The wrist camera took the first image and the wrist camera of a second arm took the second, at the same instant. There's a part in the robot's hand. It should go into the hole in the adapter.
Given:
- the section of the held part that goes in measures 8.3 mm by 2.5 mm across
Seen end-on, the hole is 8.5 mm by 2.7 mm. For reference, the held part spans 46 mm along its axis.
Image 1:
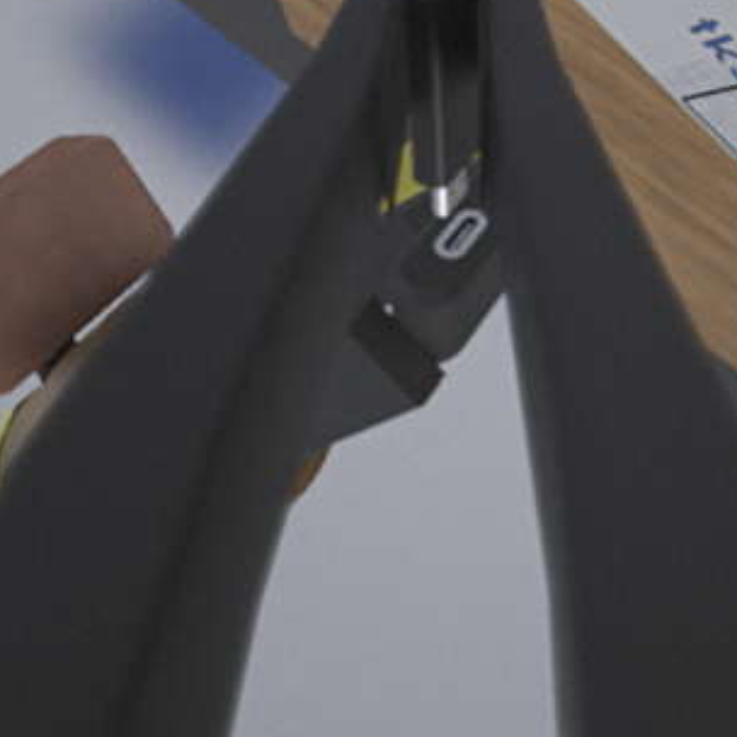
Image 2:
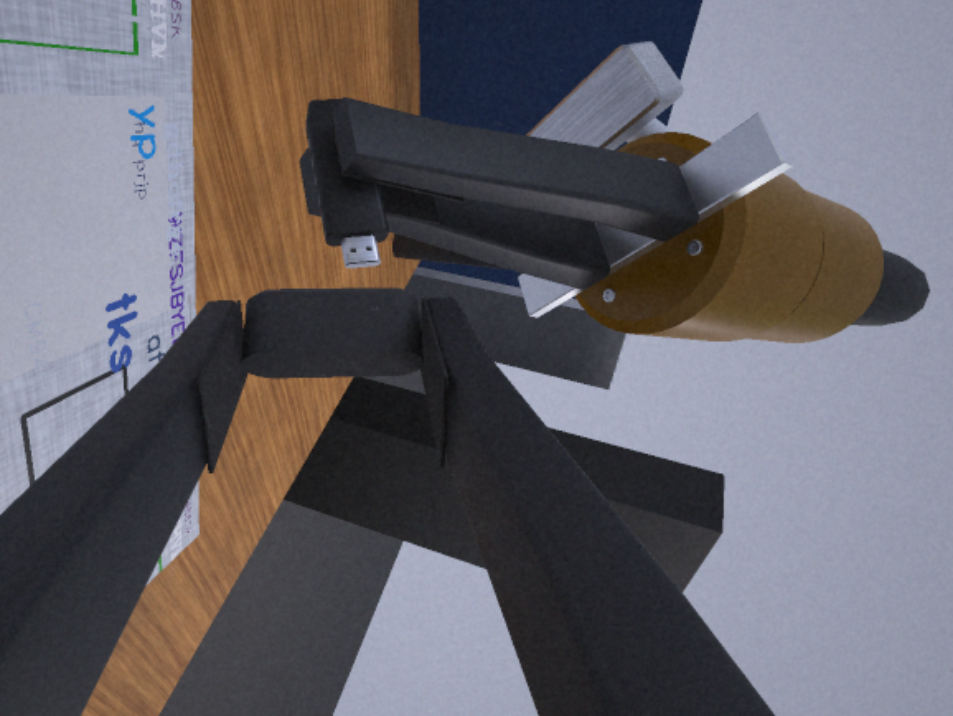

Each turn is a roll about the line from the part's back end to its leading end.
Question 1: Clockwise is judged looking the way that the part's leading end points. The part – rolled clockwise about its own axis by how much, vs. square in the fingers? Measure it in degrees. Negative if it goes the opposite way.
24
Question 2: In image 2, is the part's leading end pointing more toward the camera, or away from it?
toward
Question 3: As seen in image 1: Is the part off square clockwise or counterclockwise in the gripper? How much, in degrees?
24° clockwise
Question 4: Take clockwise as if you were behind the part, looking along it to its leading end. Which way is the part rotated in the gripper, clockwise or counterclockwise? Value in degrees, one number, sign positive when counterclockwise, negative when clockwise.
-24
